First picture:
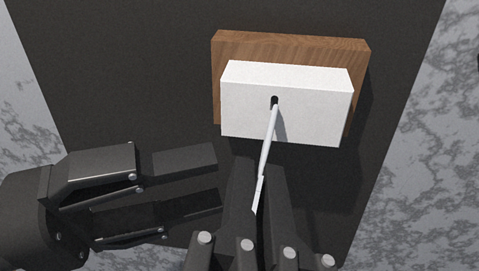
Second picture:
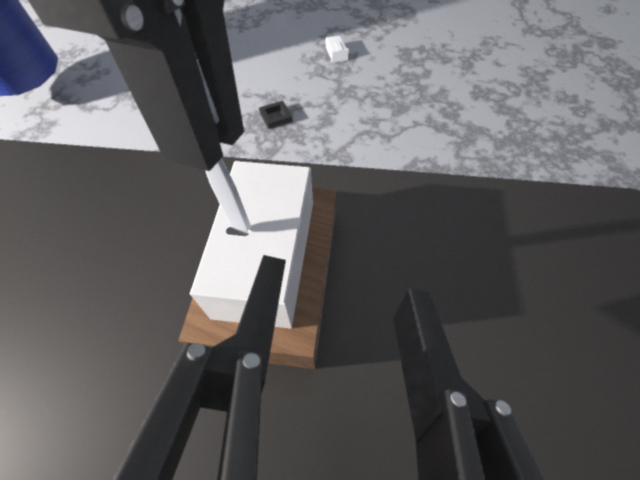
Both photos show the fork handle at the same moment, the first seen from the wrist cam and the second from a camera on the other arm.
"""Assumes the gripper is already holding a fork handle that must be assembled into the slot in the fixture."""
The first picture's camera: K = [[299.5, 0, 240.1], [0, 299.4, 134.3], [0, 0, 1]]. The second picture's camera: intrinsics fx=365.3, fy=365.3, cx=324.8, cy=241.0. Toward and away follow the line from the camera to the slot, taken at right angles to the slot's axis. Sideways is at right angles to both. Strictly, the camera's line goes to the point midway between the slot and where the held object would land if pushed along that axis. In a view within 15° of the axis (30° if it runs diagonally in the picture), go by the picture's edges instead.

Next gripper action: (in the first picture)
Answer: Swing the fork handle's back end 4° right, pivoting on its leading end. Twist it 11° counterclockwise, as seen from its back end. Shift the fork handle 1.0 mm left and 2.4 mm to the near side. Then slide it straight in.
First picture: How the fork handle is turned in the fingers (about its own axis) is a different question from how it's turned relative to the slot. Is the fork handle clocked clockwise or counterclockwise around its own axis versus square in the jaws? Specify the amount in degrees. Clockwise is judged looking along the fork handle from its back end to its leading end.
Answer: Counterclockwise, 3°
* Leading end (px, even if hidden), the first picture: x=275, y=108
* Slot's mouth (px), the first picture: x=274, y=104
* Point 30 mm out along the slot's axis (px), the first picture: x=271, y=128
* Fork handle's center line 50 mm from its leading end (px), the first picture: x=264, y=154
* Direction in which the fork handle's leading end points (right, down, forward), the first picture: [0.21, -0.57, 0.80]
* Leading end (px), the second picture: x=242, y=228
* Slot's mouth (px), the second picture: x=237, y=231
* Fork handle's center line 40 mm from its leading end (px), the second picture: x=221, y=181
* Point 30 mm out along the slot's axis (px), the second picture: x=223, y=195
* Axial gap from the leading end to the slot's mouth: 1.9 mm
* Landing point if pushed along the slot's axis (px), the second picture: x=242, y=230
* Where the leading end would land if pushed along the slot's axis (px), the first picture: x=275, y=107
